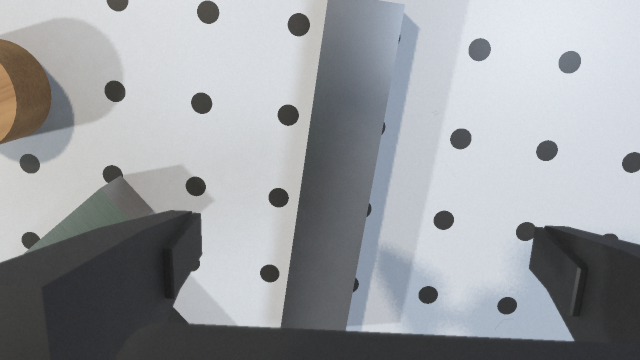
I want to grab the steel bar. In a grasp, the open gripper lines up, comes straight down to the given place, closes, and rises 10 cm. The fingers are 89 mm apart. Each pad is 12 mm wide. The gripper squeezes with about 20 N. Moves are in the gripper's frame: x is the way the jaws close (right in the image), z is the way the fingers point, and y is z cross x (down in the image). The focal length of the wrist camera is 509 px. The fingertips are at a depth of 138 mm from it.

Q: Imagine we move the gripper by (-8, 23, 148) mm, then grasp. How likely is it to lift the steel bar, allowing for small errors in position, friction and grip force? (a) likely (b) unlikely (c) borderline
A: a

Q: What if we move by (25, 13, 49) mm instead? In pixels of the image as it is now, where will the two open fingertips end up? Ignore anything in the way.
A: (304, 221) and (546, 231)

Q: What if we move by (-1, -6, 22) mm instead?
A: (217, 190) and (505, 202)
